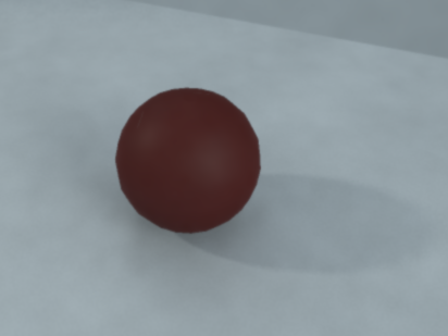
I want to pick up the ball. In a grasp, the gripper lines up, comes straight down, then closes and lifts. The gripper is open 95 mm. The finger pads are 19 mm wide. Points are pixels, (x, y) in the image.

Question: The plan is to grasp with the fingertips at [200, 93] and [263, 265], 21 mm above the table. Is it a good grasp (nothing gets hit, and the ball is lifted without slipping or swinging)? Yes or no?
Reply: Yes
